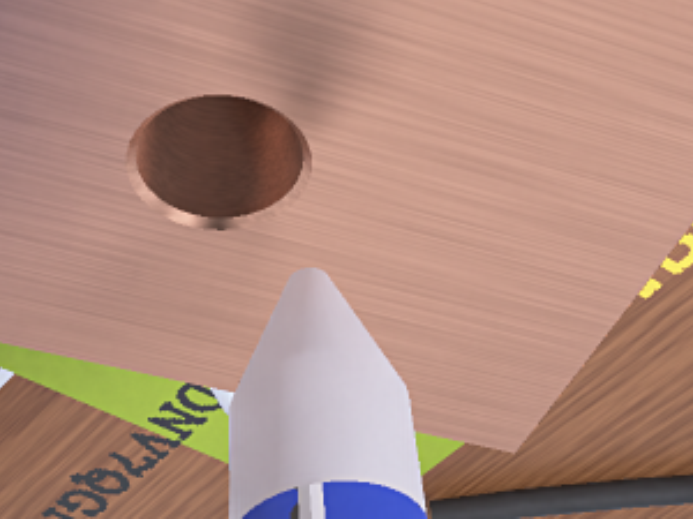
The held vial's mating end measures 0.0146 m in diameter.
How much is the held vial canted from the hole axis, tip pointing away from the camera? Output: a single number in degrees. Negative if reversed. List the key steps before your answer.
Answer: If it were straight, the held vial would be seen about 49° from end-on
It's seen about 50° from end-on
Its tail end leans 50 - 49 = 1° away from the camera, so its tip points toward the camera
Answer: -1
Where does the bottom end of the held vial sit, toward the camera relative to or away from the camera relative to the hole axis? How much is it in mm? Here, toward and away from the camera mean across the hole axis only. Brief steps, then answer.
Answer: Tip at [308, 281], hole at [219, 165]
Gap along the axis ≈ 11.2 mm
Pushed straight in, it lands at [306, 191]
Its miss has a component of 25.2 px away from the camera
Scale that way ≈ 7.64 px/mm
Offset = 25.2 / 7.64 = 3.3 mm
Answer: away, 3.3 mm
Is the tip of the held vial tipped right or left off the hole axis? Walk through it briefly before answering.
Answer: Tip at [308, 281]
20 mm back along its center line: [325, 487]
If it were straight, that would be at [312, 483]
The difference has a component of 13.9 px right
At about 13.11 px/mm, that's 13.9 / 13.11 = 1.1 mm
Its tail end leans asin(1.1 / 20) = 3° that way, so its tip points left
Answer: left
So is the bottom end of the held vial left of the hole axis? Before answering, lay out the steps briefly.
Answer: Tip at [308, 281], hole at [219, 165]
Gap along the axis ≈ 11.2 mm
Pushed straight in, it lands at [306, 191]
Its miss has a component of 87.9 px right
Scale that way ≈ 10.54 px/mm
Offset = 87.9 / 10.54 = 8.3 mm
Answer: no
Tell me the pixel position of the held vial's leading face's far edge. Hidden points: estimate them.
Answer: [307, 294]
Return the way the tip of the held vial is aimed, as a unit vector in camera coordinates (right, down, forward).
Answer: [-0.10, -0.59, 0.80]
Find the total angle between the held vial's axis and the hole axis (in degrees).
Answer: 3°
